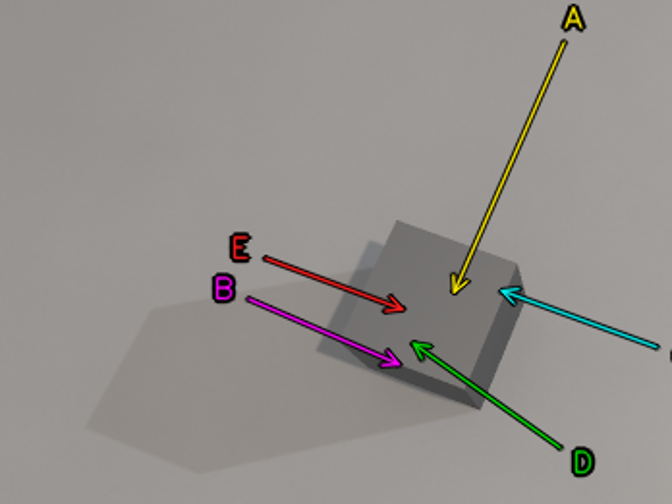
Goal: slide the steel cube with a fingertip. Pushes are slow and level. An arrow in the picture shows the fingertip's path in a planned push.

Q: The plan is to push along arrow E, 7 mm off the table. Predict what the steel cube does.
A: It slides along with almost no turn.
